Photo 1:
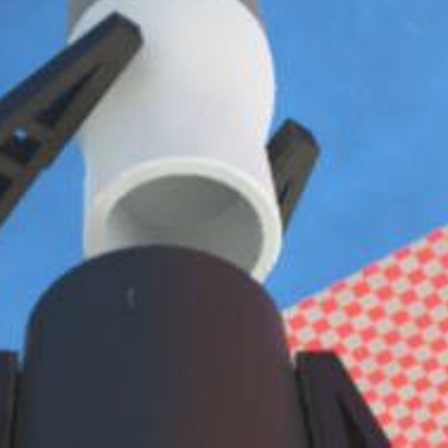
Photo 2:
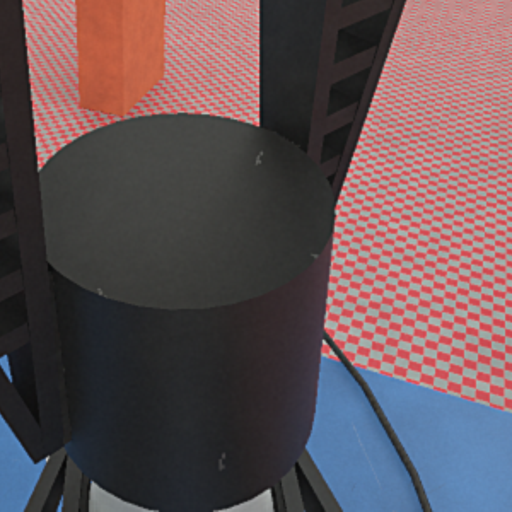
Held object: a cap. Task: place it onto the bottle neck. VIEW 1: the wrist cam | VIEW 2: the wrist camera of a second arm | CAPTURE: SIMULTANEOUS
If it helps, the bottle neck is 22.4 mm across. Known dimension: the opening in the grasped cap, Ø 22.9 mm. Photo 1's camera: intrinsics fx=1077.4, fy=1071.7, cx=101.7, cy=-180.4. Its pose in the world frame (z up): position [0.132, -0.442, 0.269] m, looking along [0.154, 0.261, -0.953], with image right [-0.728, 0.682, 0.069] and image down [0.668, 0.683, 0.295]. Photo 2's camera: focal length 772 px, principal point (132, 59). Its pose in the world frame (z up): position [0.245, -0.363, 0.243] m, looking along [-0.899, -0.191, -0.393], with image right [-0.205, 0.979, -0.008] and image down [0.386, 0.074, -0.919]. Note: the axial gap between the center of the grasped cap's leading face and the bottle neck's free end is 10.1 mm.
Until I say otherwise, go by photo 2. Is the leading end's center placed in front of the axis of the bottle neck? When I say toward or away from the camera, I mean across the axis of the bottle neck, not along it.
Yes
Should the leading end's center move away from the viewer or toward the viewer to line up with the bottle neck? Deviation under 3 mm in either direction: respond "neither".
Away
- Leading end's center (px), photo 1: (155, 347)
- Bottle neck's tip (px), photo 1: (182, 240)
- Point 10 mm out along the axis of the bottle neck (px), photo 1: (188, 308)
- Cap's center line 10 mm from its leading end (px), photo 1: (159, 430)
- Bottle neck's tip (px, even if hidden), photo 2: (177, 400)
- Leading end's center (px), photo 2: (181, 387)
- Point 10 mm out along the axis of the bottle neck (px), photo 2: (176, 341)
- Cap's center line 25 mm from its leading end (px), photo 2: (178, 200)
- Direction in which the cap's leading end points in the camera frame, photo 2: [0.04, 0.88, 0.47]
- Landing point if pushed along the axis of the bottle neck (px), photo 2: (182, 448)
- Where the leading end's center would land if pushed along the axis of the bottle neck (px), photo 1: (151, 276)
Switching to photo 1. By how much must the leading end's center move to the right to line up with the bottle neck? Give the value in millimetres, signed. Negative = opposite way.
3.8
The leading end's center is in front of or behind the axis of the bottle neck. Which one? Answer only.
Behind
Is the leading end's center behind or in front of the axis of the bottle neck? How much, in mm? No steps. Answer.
Behind, 4.9 mm
